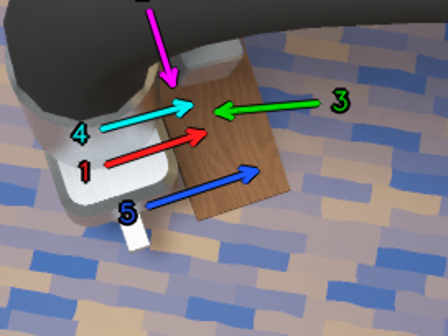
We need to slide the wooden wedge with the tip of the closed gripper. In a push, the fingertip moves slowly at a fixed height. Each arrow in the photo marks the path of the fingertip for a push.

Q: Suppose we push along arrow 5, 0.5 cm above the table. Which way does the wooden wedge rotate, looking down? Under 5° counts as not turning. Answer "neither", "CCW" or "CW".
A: CCW
